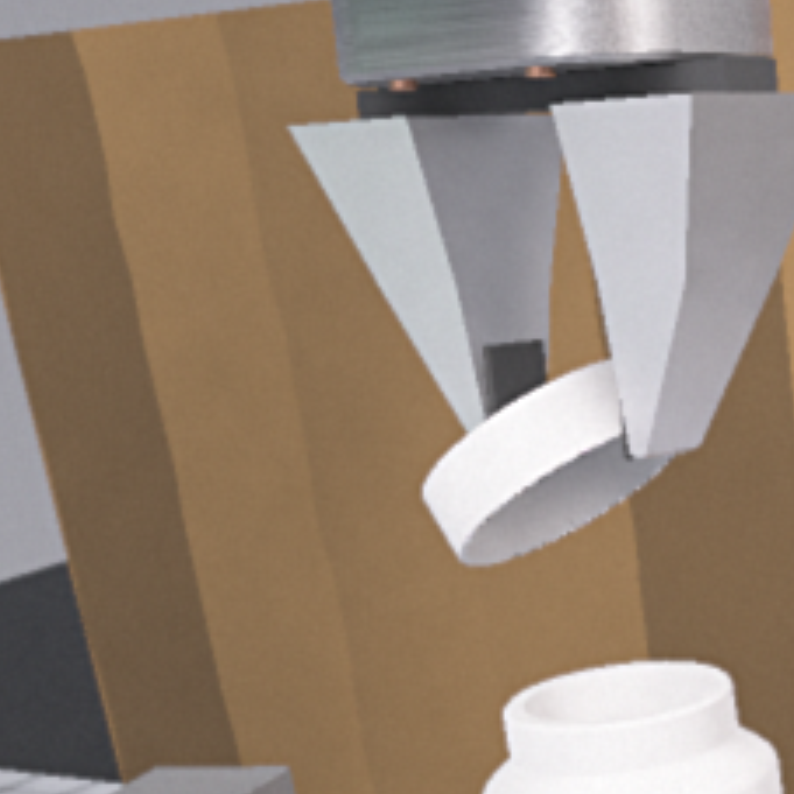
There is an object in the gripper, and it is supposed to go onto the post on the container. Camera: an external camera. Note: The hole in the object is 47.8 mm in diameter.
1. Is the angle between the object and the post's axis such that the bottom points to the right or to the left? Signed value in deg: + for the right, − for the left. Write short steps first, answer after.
Bottom at (575, 494)
10 mm back along its center line: (548, 449)
If it were straight, that would be at (566, 441)
The difference has a component of 19.2 px to the left
At about 5.26 px/mm, that's 19.2 / 5.26 = 3.7 mm
Its top leans asin(3.7 / 10) = 22° that way, so its bottom points to the right
So: 22

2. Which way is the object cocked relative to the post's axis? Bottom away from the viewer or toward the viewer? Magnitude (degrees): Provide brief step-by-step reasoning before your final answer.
If it were straight, the object would be seen about 80° from end-on
It's seen about 104° from end-on
Its top leans 104 - 80 = 24° away from the viewer, so its bottom points toward the viewer
So: Toward, 24°
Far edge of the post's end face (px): (612, 666)
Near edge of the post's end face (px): (621, 722)
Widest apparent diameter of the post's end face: 221 px
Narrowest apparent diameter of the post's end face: 57 px
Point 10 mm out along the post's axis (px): (609, 643)
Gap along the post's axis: 40.0 mm
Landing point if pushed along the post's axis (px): (607, 697)
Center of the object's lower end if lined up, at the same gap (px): (585, 490)
